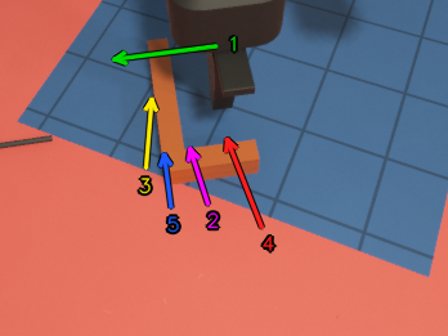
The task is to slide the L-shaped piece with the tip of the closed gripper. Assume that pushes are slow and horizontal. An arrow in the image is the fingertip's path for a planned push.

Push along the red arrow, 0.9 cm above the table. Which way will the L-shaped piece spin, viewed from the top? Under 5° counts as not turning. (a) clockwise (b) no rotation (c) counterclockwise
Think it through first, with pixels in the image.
The push goes from [261, 226] to [227, 139].
In the image, it goes mostly up.
The center of mass is at [182, 122].
The push's line passes right of the center of mass.
Pushing up, right of the center of mass, turns it counterclockwise.
Answer: c
